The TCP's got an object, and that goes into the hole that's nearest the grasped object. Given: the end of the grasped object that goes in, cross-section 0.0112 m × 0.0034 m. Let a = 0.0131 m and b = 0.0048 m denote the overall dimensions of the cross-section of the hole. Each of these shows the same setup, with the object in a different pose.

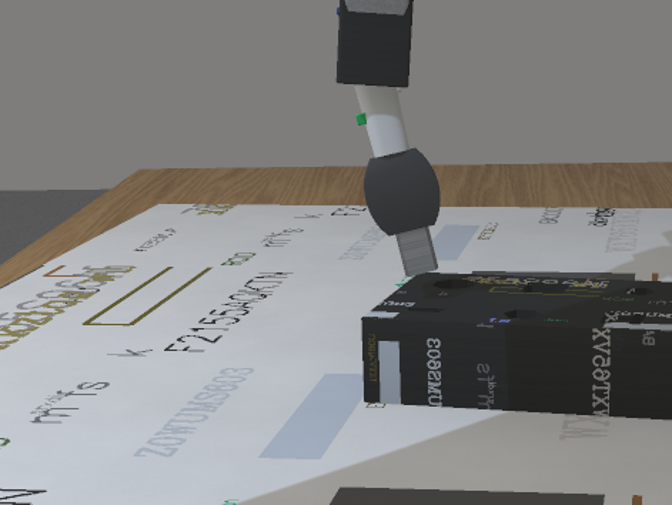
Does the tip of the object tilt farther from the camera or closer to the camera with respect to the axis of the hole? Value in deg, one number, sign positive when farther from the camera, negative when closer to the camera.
-6.2

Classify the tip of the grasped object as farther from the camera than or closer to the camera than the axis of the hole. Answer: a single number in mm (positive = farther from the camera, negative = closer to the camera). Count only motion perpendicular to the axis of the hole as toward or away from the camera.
10.7

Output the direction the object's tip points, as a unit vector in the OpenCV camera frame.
[0.23, 0.96, 0.14]

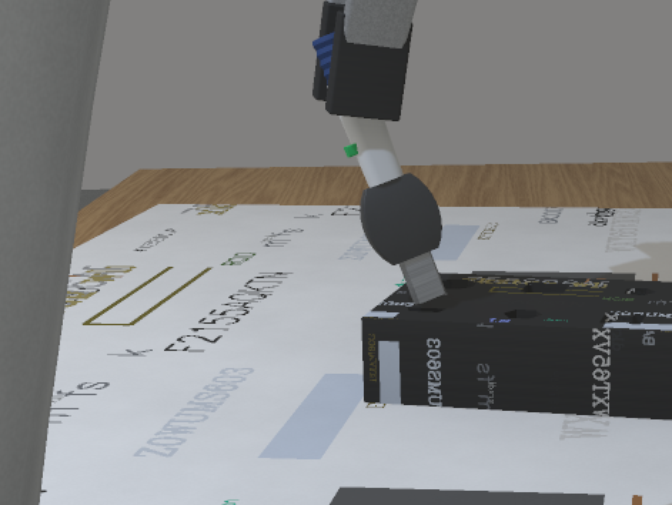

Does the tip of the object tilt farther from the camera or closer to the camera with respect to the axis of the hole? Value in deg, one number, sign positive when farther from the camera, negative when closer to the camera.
-6.9

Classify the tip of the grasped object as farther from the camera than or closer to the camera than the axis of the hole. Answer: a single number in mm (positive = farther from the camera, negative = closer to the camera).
-0.6

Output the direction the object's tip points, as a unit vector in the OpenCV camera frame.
[0.35, 0.93, 0.13]

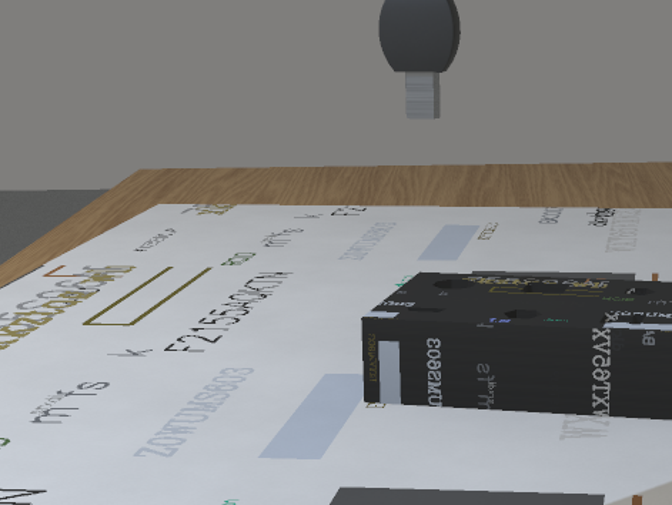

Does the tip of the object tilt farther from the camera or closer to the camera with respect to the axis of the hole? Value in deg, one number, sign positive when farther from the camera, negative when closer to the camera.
0.2

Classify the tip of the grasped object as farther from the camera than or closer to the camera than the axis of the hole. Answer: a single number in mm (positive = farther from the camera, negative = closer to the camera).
-0.1

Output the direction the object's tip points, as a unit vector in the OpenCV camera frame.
[0.01, 0.97, 0.23]
